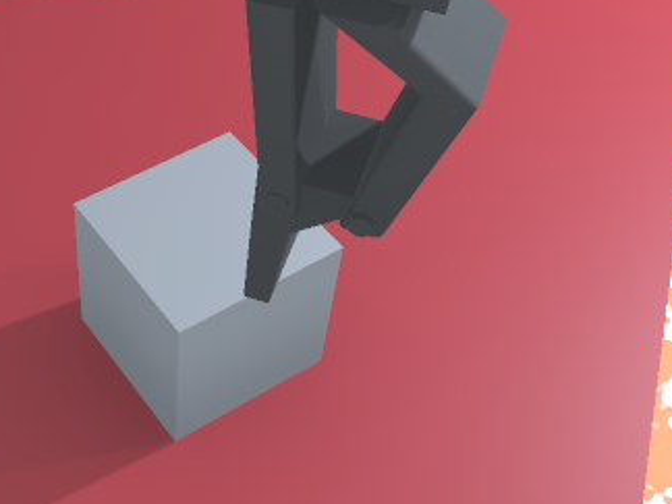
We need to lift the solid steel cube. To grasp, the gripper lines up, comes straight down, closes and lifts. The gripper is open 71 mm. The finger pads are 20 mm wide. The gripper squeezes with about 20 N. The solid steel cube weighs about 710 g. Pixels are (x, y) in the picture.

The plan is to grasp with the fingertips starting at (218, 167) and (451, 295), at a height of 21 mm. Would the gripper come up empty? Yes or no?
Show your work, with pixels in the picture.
Way in: clear.
The fingers overlap it by 24 mm from their tips.
They only catch its edge, so the first finger pushes it aside.
Answer: Yes
